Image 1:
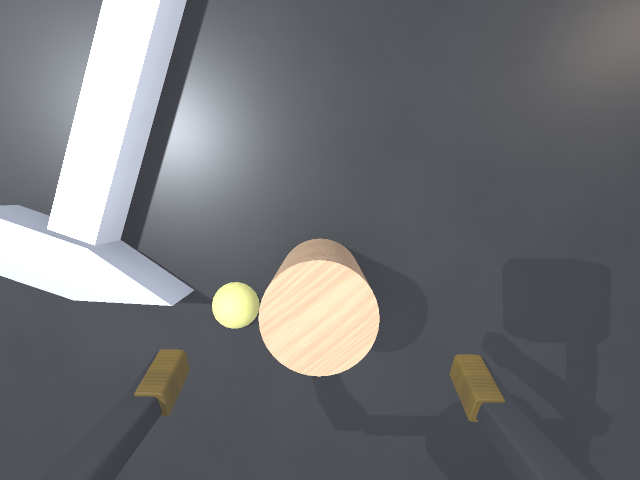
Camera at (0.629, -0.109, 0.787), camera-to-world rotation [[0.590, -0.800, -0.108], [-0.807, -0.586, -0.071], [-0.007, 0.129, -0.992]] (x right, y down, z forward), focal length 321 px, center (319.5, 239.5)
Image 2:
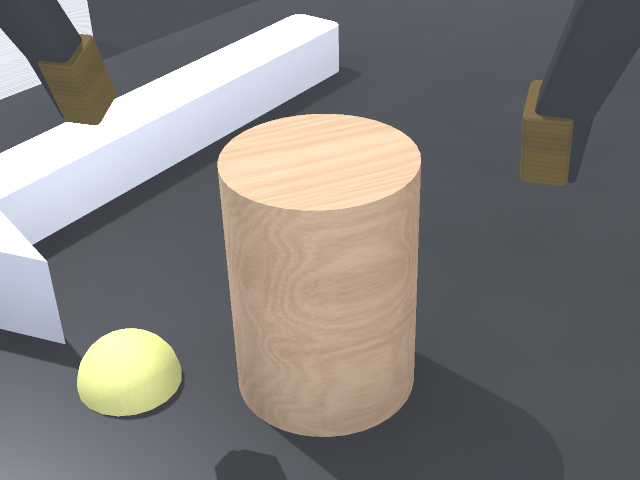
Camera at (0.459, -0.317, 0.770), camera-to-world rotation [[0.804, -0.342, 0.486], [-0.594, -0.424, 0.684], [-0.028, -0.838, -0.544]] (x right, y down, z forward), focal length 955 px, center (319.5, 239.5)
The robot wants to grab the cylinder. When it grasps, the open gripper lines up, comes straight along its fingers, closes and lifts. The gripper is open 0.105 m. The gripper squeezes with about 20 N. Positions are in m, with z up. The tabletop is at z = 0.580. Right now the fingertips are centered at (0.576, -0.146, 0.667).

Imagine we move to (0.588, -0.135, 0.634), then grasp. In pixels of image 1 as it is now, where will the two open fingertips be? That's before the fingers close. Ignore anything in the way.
(210, 295) and (423, 299)

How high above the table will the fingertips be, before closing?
0.054 m

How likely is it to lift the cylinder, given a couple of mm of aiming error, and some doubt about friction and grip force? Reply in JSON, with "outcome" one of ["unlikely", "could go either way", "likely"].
{"outcome": "likely"}

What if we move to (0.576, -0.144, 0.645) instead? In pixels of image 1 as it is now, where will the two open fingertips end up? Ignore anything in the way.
(203, 334) and (429, 338)

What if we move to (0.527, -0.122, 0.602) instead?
(154, 345) and (326, 348)
